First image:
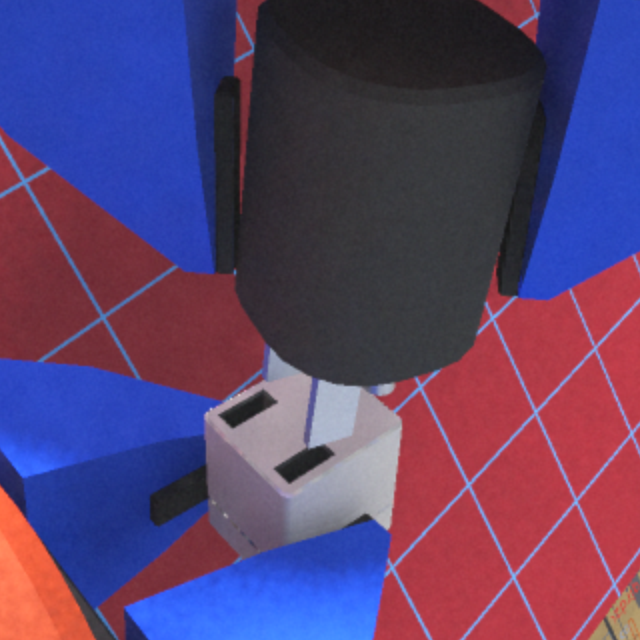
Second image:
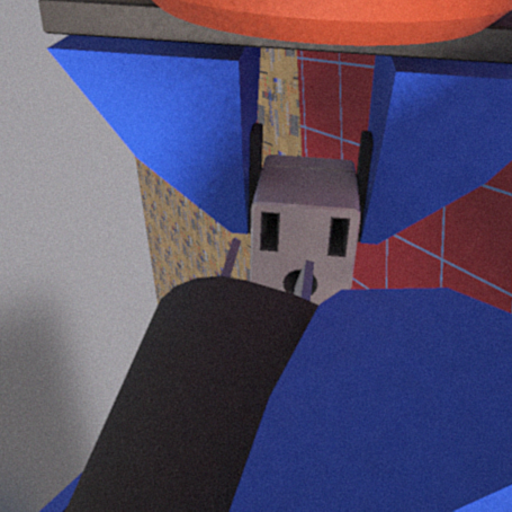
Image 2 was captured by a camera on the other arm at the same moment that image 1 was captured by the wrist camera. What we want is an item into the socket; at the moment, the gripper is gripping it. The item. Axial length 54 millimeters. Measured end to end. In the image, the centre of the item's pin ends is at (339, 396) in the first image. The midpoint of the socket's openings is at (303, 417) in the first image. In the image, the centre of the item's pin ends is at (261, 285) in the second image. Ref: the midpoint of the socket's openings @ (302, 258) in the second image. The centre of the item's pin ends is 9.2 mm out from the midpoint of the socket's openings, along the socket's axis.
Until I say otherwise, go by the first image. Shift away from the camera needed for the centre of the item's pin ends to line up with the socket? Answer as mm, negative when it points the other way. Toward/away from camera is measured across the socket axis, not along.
4.7
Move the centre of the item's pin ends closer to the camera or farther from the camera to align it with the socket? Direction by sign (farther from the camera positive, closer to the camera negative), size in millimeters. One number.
4.7
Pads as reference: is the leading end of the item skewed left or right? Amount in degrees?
Left, 4.3°
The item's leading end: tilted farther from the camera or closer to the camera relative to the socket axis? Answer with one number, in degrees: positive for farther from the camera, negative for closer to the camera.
-1.2
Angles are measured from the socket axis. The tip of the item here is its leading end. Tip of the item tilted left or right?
Left
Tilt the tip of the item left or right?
Right
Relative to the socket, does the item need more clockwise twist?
No.
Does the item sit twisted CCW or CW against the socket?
It sits twisted 13.5° CW.
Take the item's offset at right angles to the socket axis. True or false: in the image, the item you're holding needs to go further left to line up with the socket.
True
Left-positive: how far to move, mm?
4.8 mm
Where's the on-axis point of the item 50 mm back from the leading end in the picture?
(396, 58)
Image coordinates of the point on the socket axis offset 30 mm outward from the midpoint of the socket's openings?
(309, 250)
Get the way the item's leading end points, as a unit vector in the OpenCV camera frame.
[-0.12, 0.82, 0.56]
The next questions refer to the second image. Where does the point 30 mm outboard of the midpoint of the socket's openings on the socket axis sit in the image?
(293, 371)
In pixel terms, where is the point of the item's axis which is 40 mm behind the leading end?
(212, 504)
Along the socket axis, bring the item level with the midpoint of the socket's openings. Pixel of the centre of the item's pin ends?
(266, 256)
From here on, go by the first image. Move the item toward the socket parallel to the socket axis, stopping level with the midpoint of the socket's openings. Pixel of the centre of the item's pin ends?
(336, 443)
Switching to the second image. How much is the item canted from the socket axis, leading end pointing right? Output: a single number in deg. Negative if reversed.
1.8
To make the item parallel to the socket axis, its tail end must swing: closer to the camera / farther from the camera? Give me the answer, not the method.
Closer
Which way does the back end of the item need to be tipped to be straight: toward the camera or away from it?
The back end needs to be tipped toward the camera.
